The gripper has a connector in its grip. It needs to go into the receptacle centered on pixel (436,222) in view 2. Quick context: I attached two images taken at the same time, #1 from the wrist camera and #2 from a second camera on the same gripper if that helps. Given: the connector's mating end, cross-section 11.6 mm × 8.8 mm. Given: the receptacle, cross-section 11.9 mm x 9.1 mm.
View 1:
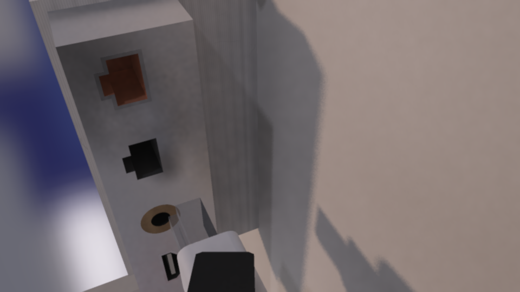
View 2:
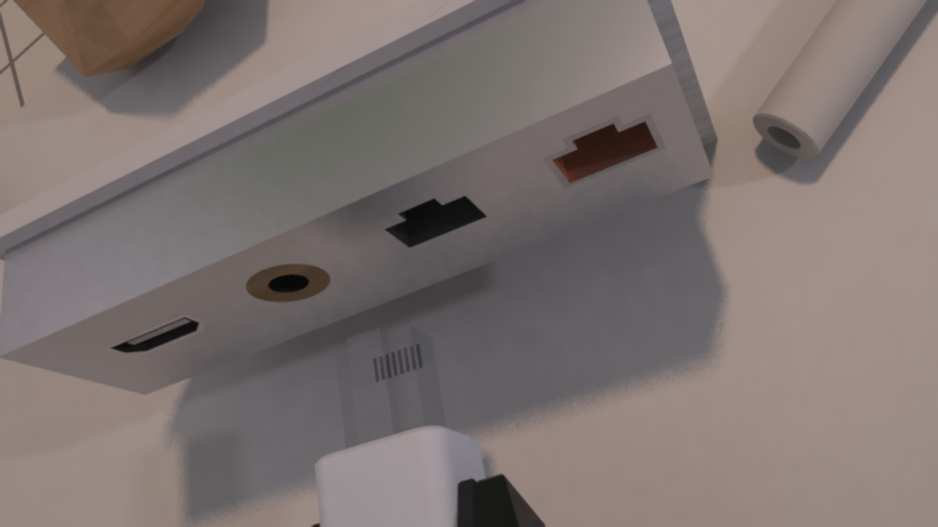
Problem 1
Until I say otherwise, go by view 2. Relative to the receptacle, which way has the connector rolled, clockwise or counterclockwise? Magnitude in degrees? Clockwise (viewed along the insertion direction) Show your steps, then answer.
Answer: Across its tip, its midline runs from (348, 354) to (420, 329)
Matched to the receptacle, that would run from (348, 354) to (420, 329)
So it's rolled about 0°
=> 0°
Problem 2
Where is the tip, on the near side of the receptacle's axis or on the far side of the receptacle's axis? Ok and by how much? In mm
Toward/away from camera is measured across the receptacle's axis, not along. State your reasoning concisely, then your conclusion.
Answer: View 2: tip at (383, 342), receptacle at (436, 222)
View 1: tip at (189, 215), receptacle at (146, 159)
Let g be the gap along the axis, d the offset away from view 2's camera, and s the offset to the right in view 2
s ≈ -9.7 mm
In view 2 it looks 14.7 mm out along the axis: 0.87 g + 0.49 d + 0.03 s = 14.7
In view 1 it looks 5.0 mm across the axis (right is positive): 0.86 d + 0.51 s = 5.0
Solving: g = 10.7 mm, d = 11.6 mm
=> far side, 11.6 mm
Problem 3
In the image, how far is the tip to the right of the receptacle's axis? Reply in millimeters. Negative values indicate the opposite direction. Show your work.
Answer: Tip at (383, 342), receptacle at (436, 222)
Gap along the axis ≈ 10.7 mm
Pushed straight in, it lands at (373, 274)
Its miss has a component of 71.0 px left
Scale that way ≈ 7.28 px/mm
Offset = 71.0 / 7.28 = 9.8 mm
=> -9.8
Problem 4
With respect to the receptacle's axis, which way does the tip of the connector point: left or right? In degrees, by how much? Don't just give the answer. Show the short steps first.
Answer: Tip at (383, 342)
20 mm back along its center line: (403, 488)
If it were straight, that would be at (406, 487)
The difference has a component of 3.0 px left
At about 7.93 px/mm, that's 3.0 / 7.93 = 0.4 mm
Its tail end leans asin(0.4 / 20) = 1° that way, so its tip points right
=> right, 1°
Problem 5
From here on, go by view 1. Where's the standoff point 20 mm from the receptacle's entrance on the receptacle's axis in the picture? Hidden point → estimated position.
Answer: (168, 214)
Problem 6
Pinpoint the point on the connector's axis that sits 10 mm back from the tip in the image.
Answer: (202, 244)
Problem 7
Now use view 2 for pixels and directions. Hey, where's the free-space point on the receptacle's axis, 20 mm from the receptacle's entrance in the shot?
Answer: (464, 364)
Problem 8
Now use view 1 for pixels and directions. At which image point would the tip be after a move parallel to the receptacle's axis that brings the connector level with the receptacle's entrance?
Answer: (177, 188)
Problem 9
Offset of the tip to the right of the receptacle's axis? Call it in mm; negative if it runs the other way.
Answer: 4.6
